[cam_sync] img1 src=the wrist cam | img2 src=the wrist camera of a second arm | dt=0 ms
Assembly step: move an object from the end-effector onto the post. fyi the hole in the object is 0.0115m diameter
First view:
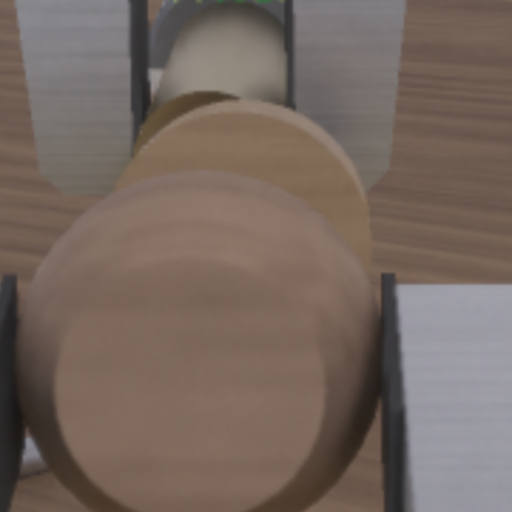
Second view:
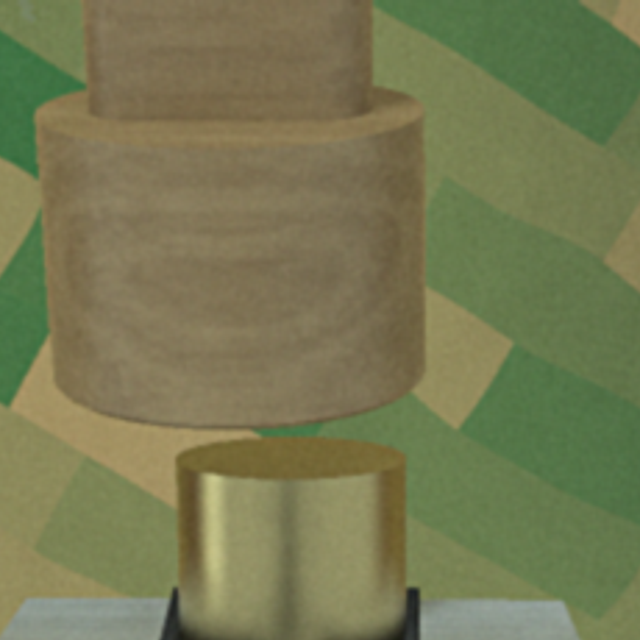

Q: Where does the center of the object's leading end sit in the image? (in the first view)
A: (243, 225)
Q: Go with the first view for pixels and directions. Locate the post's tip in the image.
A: (208, 165)
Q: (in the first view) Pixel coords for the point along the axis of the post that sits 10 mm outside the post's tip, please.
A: (200, 196)
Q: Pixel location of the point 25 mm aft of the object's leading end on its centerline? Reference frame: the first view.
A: (229, 269)
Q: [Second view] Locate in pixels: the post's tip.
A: (291, 457)
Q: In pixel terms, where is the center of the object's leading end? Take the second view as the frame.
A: (240, 375)
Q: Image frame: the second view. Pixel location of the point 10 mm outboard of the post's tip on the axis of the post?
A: (288, 247)
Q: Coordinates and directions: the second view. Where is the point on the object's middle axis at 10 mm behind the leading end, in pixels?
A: (233, 171)
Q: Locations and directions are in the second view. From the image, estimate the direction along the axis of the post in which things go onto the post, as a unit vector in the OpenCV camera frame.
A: [-0.01, 0.95, 0.30]
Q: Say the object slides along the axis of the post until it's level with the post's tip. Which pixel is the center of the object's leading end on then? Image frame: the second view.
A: (241, 442)
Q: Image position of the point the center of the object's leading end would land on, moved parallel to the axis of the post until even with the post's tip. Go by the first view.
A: (245, 215)
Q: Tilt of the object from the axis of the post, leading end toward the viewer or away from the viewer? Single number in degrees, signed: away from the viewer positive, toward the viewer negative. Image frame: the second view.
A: 7
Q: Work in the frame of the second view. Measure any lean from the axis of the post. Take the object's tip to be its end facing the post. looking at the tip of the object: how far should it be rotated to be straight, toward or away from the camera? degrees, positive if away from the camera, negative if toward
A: -7°
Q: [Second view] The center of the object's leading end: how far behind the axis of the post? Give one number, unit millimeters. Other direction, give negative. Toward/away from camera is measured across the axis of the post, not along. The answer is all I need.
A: 3.9
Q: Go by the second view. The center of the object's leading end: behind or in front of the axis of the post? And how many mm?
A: behind, 3.9 mm
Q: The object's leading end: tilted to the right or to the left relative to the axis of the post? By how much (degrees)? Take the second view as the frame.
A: right, 1°
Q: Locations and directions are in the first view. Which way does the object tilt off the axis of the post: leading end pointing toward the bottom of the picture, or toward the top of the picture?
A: down
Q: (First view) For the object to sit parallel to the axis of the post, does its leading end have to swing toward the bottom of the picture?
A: no
